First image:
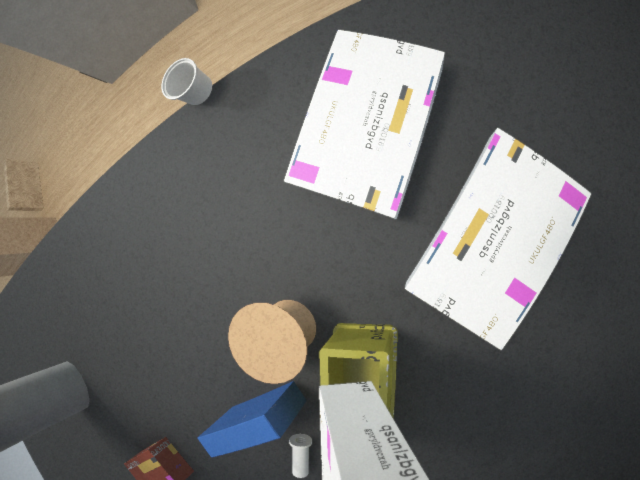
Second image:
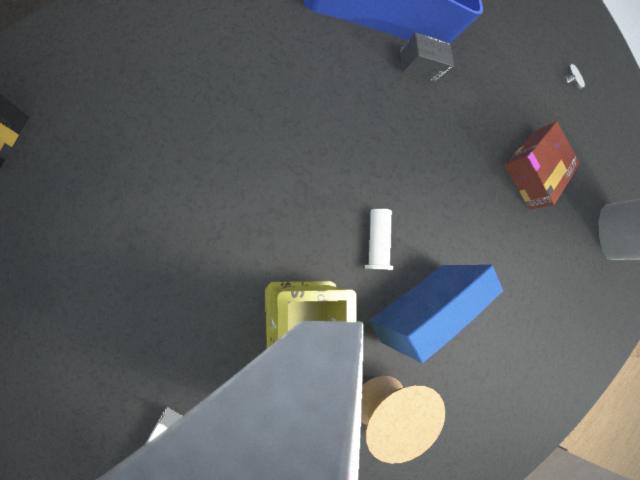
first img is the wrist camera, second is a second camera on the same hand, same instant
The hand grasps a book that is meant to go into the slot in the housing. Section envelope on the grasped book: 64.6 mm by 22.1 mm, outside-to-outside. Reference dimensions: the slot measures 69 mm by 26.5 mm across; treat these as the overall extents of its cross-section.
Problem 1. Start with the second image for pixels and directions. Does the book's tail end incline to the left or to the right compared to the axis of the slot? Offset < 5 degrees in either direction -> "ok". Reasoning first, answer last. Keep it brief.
Tip at [331, 405]
30 mm back along its center line: [319, 445]
If it were straight, that would be at [359, 443]
The difference has a component of 37.6 px to the left
At about 3.36 px/mm, that's 37.6 / 3.36 = 11.2 mm
Its tail end leans asin(11.2 / 30) = 22° that way, so its tip points to the right
=> left
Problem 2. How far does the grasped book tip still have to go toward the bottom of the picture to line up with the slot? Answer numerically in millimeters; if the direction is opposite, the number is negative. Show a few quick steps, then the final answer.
Tip at [331, 405], slot at [318, 375]
Gap along the axis ≈ 28.2 mm
Pushed straight in, it lands at [313, 380]
Its miss has a component of 4.1 px toward the bottom of the picture
Scale that way ≈ 2.04 px/mm
Offset = 4.1 / 2.04 = 2.0 mm
=> -2.0
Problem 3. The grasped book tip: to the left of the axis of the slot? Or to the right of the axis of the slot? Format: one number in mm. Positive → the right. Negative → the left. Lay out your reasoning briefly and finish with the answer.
Tip at [331, 405], slot at [318, 375]
Gap along the axis ≈ 28.2 mm
Pushed straight in, it lands at [313, 380]
Its miss has a component of 4.2 px to the left
Scale that way ≈ 2.18 px/mm
Offset = 4.2 / 2.18 = 1.9 mm
=> -1.9
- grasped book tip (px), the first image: [345, 443]
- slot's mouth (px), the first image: [353, 415]
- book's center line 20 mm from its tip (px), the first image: [353, 470]
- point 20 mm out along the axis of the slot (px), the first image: [345, 436]
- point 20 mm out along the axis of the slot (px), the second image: [330, 391]
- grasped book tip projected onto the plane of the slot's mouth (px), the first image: [356, 413]
